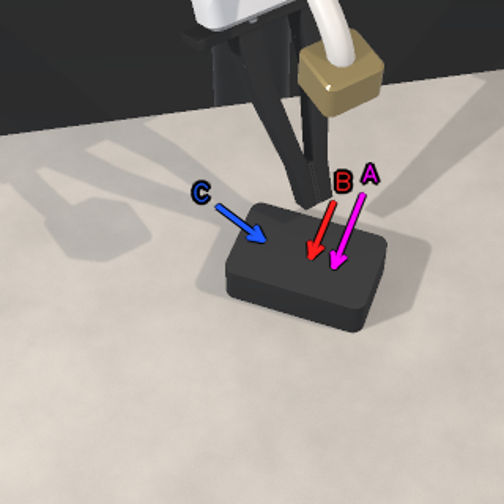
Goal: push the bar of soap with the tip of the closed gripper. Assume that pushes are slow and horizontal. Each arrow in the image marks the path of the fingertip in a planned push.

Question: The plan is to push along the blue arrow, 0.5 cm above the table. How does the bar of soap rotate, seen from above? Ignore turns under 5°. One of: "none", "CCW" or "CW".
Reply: none
